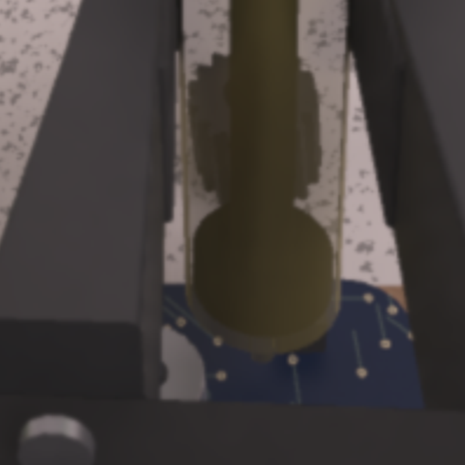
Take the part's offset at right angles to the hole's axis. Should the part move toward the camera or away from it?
toward
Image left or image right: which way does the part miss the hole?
Image right
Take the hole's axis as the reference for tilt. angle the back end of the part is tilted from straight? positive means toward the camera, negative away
-11°
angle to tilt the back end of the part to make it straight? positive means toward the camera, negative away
+11°
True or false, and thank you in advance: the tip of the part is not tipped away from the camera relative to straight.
True
